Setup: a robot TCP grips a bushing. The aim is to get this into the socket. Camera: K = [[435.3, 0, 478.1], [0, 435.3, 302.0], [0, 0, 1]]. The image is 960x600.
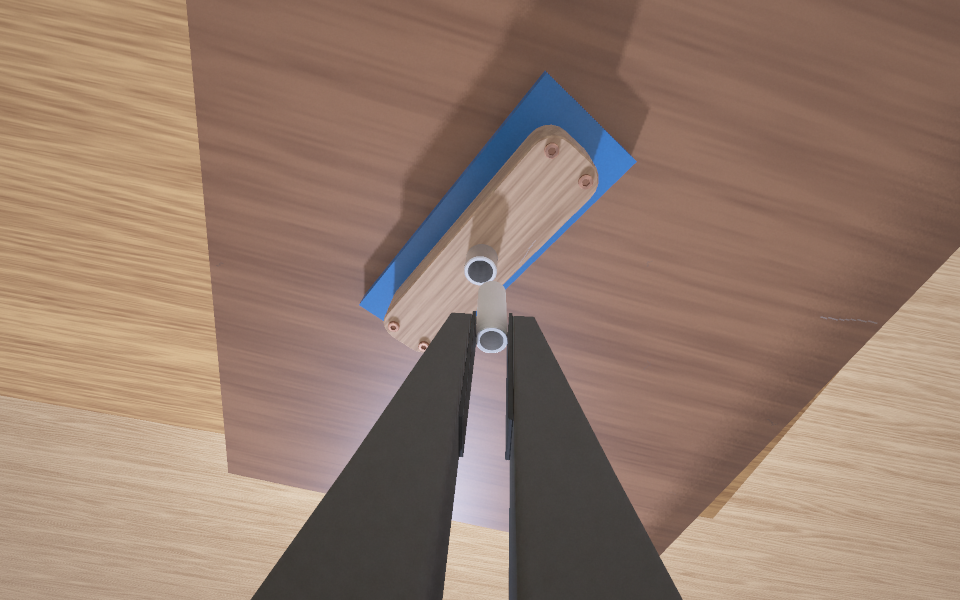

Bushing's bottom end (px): [491, 293]
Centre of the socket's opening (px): [480, 271]
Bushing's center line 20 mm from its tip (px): [491, 330]
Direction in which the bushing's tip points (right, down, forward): [0.03, -0.52, 0.86]
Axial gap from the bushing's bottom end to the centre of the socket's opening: 16.6 mm
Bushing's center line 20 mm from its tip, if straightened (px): [489, 332]
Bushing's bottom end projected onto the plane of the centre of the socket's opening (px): [493, 267]
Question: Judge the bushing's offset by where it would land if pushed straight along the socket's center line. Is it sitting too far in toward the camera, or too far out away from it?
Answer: Too far in toward the camera
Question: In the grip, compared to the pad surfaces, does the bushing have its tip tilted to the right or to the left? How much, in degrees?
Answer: Left, 2°
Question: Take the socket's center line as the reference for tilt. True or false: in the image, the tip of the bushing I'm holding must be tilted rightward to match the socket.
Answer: True
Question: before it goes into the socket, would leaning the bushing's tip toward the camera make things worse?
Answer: no
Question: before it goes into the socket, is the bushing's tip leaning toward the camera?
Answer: no
